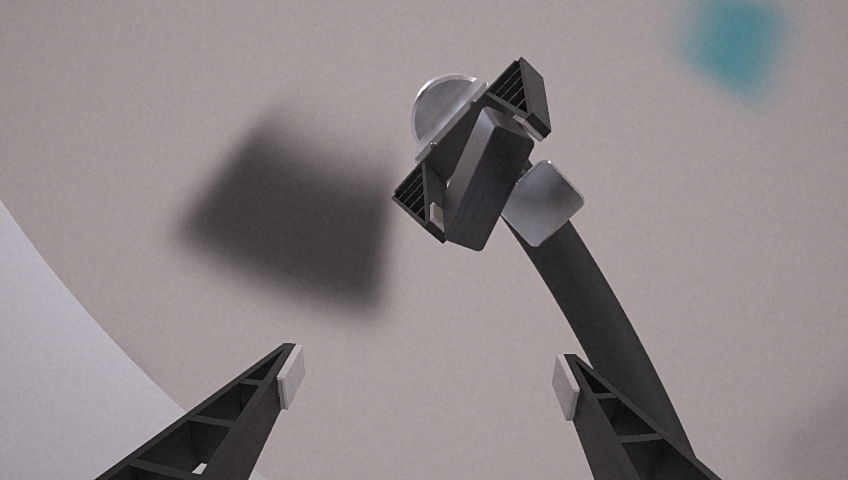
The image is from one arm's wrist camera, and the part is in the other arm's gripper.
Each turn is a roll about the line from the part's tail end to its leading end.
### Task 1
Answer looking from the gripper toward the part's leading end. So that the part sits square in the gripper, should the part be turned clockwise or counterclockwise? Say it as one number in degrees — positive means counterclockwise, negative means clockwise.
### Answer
20
